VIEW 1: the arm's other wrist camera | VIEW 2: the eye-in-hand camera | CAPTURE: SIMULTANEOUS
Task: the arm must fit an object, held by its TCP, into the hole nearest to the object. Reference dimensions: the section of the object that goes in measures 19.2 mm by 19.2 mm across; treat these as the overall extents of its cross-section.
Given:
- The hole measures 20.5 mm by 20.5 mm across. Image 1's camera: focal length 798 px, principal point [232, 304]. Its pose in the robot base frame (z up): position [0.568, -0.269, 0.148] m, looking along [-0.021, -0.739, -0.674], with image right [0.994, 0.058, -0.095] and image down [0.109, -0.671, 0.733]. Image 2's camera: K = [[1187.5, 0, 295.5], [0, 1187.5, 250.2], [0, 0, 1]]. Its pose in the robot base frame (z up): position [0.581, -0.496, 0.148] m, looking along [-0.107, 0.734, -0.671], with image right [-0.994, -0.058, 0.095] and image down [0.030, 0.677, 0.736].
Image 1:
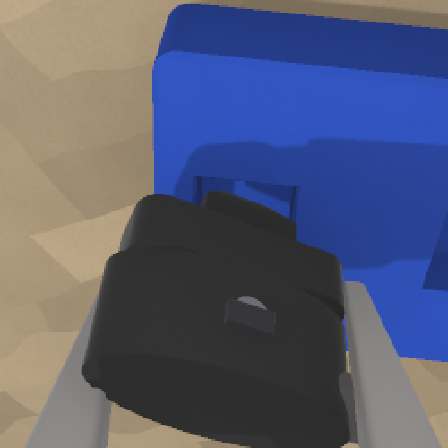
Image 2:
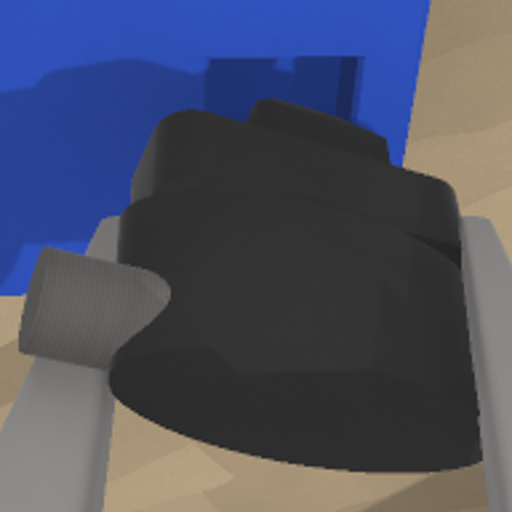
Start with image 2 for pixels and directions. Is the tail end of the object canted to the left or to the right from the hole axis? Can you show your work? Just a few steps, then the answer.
Tip at [292, 131]
30 mm back along its center line: [303, 288]
If it were straight, that would be at [314, 288]
The difference has a component of 10.1 px to the left
At about 7.84 px/mm, that's 10.1 / 7.84 = 1.3 mm
Its tail end leans asin(1.3 / 30) = 2° that way, so its tip points to the right
Answer: Left

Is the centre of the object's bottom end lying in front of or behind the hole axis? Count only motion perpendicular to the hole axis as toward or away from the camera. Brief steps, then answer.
Image 2: tip at [292, 131], hole at [281, 118]
Image 1: tip at [235, 214], hole at [242, 221]
Let g be the gap along the axis, d the offset away from image 2's camera, and s the offset to the right in image 2
s ≈ 1.3 mm
In image 2 it looks 2.1 mm out along the axis: 0.66 g + 0.75 d = 2.1
In image 1 it looks -1.3 mm out along the axis: 0.66 g - 0.73 d + 0.14 s = -1.3
Solving: g = 0.4 mm, d = 2.4 mm
Answer: Behind

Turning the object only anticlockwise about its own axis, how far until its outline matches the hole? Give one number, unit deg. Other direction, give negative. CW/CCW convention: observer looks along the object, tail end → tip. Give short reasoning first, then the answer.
Across its tip, its midline runs from [261, 122] to [323, 140]
Matched to the hole, that would run from [258, 131] to [325, 131]
So it's rolled about 20° clockwise
Answer: +20

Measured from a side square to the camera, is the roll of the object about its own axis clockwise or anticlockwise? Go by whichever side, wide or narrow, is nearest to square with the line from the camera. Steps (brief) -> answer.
Across its tip, its midline runs from [261, 122] to [323, 140]
Square to the camera, that would run from [258, 134] to [326, 129]
So it's rolled about 26° clockwise
Answer: Clockwise

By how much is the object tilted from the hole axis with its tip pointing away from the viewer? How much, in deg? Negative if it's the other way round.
+1

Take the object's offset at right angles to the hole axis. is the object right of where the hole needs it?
yes

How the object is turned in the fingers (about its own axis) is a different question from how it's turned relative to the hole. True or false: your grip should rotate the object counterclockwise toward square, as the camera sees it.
True

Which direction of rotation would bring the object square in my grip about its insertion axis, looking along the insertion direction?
Counterclockwise
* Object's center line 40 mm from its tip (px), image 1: [224, 362]
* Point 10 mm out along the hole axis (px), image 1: [238, 253]
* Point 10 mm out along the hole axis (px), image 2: [287, 166]
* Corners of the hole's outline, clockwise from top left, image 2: [209, 62], [358, 60], [345, 168], [209, 171]
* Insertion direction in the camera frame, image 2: [-0.09, -0.74, 0.67]
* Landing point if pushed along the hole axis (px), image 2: [292, 129]
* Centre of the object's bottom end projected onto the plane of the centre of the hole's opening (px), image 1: [235, 213]

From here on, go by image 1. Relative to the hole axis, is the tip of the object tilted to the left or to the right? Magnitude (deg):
Left, 3°

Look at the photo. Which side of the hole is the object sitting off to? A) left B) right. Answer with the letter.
A

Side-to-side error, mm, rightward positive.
-1.8 mm
